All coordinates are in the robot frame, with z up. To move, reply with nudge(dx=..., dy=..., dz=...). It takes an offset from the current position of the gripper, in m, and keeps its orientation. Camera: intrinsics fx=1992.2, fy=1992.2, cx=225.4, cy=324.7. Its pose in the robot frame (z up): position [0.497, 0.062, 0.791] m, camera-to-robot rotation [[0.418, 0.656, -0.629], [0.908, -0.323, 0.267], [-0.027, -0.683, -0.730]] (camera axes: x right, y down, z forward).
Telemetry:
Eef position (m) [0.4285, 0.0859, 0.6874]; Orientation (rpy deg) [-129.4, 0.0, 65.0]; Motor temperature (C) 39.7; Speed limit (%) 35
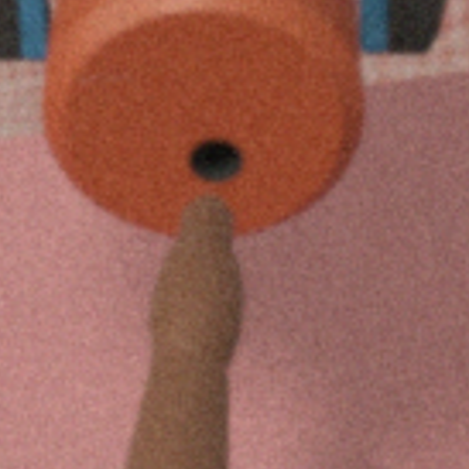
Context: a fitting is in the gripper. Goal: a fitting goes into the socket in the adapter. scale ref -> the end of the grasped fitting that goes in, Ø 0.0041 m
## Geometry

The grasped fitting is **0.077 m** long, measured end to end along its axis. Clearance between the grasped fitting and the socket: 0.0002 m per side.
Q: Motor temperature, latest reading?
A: 39.7 C
